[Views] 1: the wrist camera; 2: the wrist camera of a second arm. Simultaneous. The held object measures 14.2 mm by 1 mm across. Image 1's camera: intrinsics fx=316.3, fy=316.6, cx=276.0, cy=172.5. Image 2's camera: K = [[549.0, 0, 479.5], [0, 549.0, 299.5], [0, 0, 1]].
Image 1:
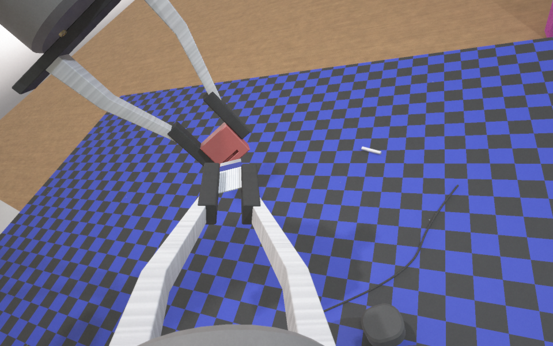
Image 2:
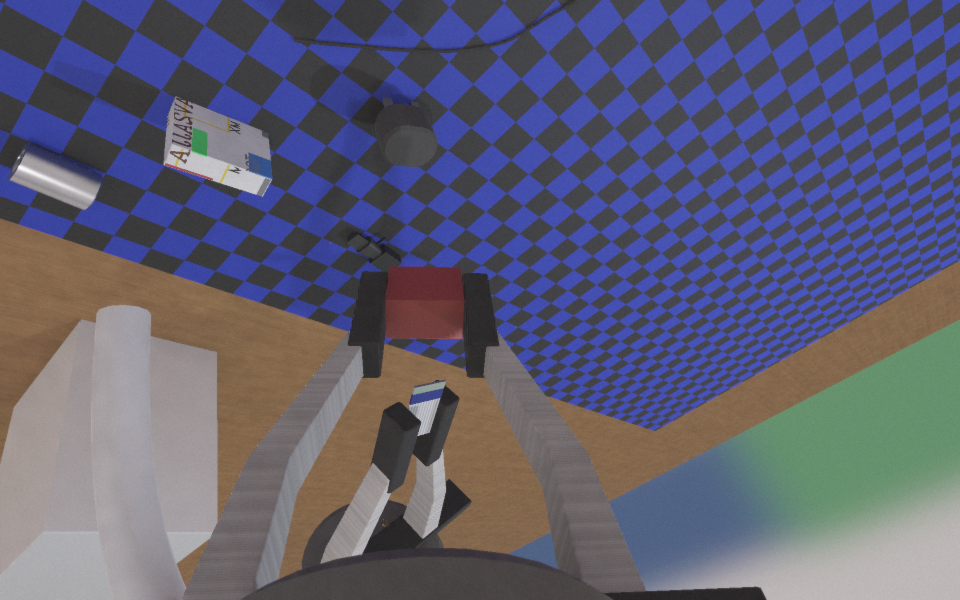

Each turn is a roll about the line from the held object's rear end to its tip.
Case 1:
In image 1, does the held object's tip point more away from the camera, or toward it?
away

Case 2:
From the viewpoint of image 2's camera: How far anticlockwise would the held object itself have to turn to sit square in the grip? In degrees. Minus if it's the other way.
18

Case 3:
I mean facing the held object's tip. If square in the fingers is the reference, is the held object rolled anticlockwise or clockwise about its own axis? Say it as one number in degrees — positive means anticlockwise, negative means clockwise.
-18

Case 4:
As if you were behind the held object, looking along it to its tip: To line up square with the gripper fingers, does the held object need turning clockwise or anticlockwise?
clockwise

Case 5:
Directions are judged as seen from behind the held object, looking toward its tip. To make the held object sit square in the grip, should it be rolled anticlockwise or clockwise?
clockwise
